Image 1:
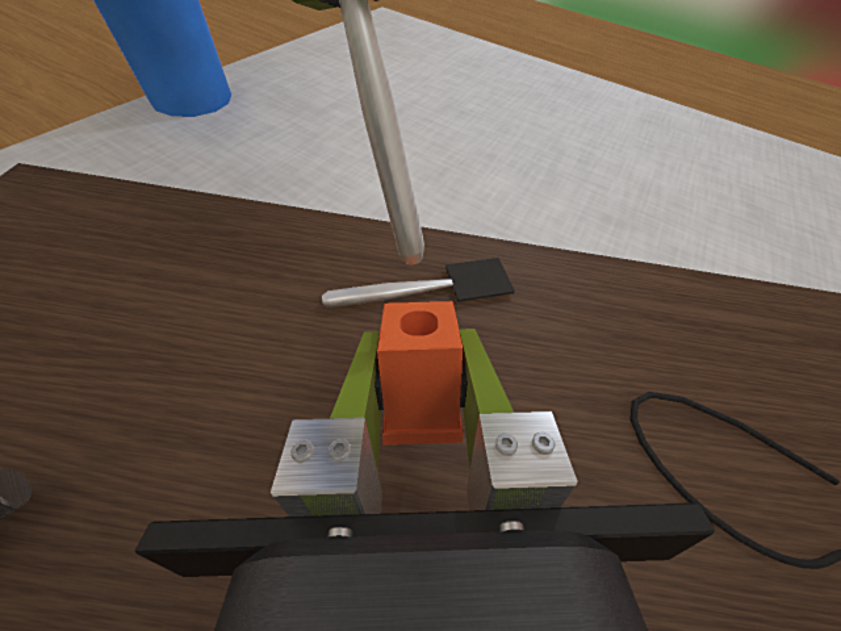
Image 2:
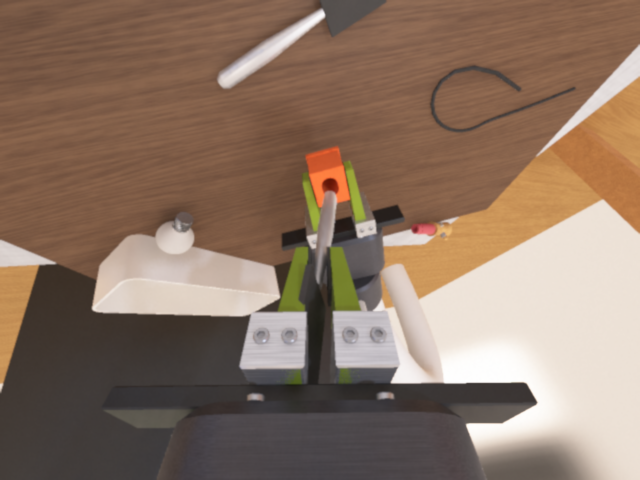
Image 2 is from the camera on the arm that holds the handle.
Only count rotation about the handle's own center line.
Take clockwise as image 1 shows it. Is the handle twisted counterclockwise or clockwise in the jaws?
Counterclockwise
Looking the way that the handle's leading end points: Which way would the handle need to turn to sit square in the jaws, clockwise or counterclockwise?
Clockwise
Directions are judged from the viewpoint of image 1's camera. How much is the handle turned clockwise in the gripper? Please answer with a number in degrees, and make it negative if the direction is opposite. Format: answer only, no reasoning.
-12
